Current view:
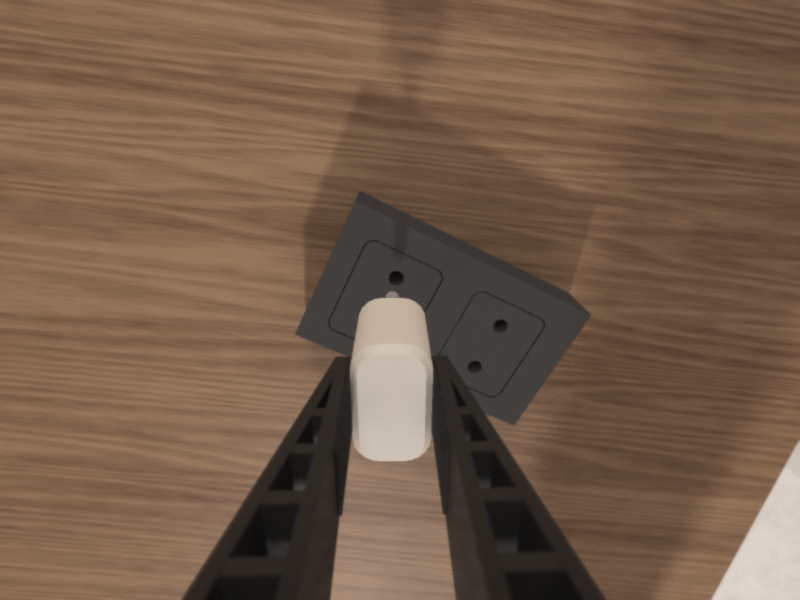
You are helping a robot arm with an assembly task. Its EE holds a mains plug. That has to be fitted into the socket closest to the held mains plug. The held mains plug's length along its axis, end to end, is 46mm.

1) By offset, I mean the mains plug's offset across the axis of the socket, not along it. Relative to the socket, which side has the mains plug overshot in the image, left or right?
Right
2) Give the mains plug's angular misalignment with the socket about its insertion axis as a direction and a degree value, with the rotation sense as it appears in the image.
anticlockwise 26 deg
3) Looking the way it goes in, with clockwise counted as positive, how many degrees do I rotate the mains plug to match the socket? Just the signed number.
+26
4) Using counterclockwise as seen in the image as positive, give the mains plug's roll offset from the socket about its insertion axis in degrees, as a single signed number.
26
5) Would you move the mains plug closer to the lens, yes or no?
Yes
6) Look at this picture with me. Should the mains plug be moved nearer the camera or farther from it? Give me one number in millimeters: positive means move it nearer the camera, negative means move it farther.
+1.1 mm
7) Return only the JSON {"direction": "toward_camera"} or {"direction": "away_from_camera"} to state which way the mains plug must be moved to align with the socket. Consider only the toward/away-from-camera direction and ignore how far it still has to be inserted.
{"direction": "toward_camera"}
